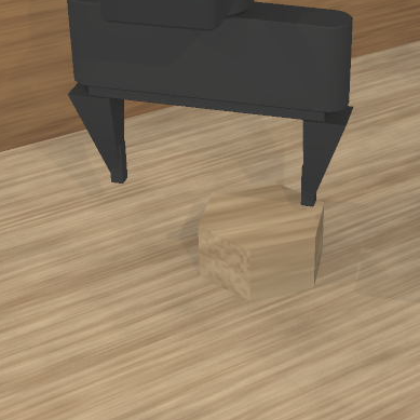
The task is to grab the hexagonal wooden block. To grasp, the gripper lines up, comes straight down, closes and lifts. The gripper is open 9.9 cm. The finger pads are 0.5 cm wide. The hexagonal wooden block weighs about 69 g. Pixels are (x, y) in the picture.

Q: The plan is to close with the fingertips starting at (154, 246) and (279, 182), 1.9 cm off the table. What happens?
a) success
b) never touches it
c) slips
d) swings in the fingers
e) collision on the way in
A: c
